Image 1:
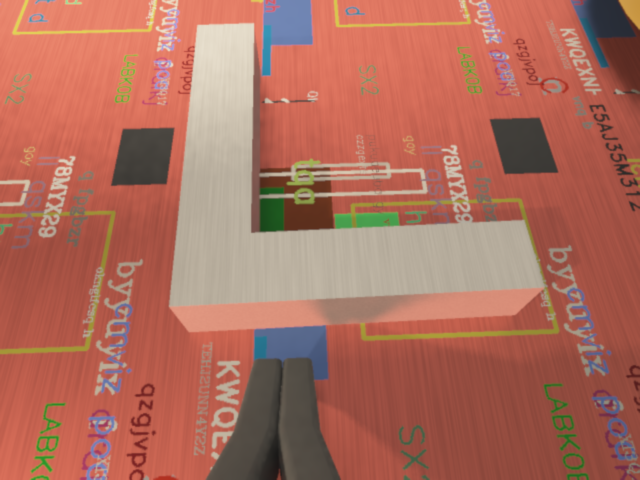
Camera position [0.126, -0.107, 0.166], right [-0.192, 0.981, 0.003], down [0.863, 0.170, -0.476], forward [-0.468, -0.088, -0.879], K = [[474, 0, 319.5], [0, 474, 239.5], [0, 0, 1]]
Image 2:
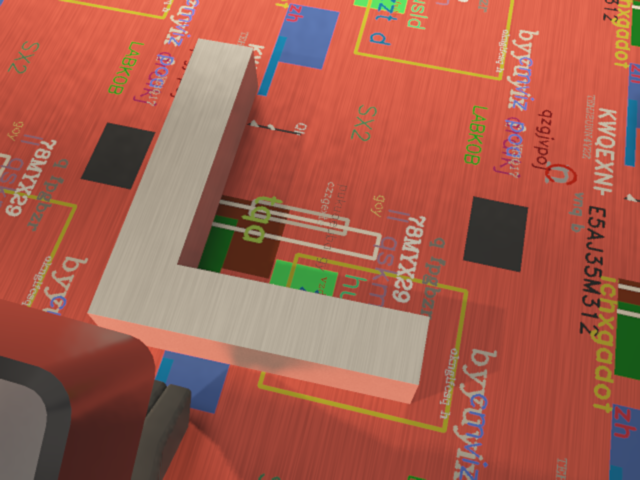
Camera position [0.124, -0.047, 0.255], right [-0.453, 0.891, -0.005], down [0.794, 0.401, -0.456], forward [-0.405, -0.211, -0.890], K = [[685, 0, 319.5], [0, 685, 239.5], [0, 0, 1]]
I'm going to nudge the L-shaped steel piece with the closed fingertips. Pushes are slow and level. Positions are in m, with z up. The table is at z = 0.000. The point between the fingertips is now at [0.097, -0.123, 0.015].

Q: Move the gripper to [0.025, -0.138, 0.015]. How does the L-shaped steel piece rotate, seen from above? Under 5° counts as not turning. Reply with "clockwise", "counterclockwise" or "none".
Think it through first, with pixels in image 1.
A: The push goes from [283, 381] to [287, 187].
In image 1, it goes mostly up.
The center of mass is at [287, 205].
The push's line passes through the center of mass.
Pushing up, through the center of mass, slides it with almost no turn.
Answer: none

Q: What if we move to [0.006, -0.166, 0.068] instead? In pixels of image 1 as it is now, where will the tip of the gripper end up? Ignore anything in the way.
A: [204, 25]
